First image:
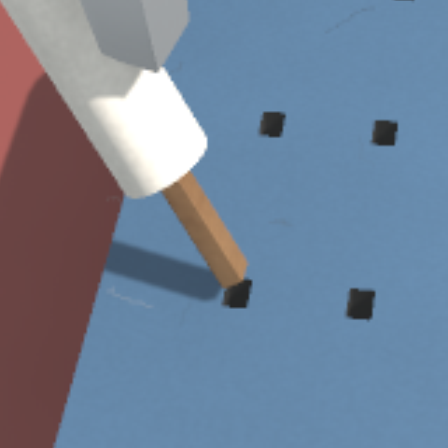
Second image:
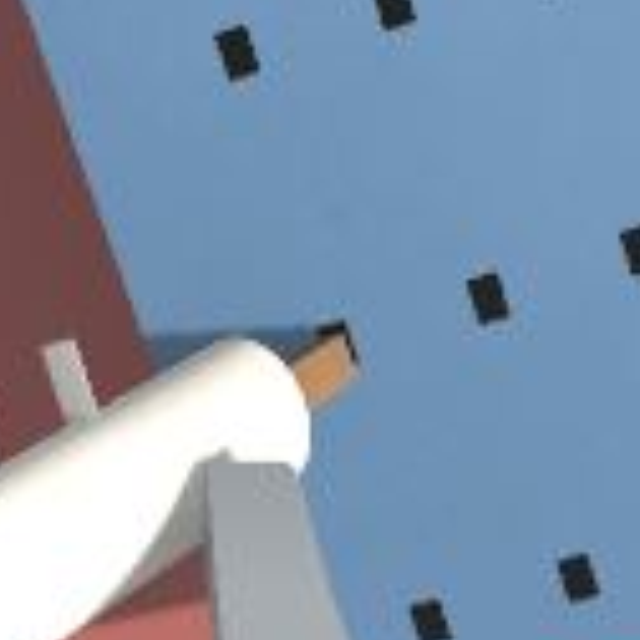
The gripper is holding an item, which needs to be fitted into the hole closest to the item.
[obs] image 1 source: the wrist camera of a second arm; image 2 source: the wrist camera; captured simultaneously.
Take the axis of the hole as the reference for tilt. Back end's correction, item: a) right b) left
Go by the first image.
a
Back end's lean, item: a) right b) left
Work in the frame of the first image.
b
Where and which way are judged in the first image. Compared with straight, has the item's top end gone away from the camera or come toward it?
Away
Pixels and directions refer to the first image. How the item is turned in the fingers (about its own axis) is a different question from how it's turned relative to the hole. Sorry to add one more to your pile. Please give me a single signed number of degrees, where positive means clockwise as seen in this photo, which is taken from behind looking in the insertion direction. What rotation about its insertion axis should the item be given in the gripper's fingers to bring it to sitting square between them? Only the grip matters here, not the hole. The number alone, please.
22.7
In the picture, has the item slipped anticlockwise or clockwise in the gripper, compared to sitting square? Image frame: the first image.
anticlockwise
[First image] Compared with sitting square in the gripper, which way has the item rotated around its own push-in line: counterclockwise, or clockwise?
It has rotated counterclockwise, by 22.7 degrees.
